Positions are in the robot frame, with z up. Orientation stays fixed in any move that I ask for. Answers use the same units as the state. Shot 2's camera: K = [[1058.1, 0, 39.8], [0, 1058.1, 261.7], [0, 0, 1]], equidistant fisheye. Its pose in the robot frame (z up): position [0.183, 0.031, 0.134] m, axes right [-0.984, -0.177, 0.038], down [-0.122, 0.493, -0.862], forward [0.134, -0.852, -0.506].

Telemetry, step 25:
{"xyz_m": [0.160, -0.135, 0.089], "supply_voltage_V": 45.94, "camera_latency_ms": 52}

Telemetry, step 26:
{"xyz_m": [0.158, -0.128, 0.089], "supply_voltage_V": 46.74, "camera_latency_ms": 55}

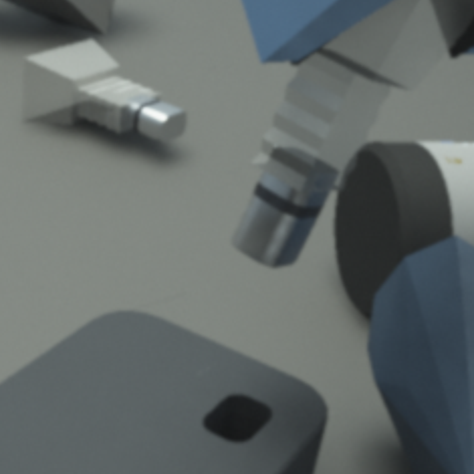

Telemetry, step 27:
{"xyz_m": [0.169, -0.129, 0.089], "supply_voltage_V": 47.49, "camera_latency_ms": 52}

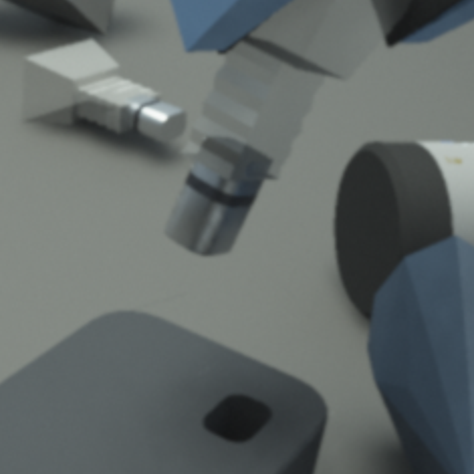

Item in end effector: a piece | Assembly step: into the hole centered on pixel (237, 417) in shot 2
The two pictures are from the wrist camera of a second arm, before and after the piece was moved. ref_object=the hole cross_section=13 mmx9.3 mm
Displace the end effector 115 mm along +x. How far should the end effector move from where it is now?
[0.115, 0.000, 0.000]
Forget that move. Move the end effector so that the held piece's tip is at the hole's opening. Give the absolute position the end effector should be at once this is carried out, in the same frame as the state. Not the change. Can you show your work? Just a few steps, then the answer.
Now at [0.169, -0.129, 0.089]
Move by [-0.011, 0.006, -0.029]
x: 0.169 - 0.011 = 0.158
y: -0.129 + 0.006 = -0.123
z: 0.089 - 0.029 = 0.060
Answer: [0.158, -0.123, 0.060]
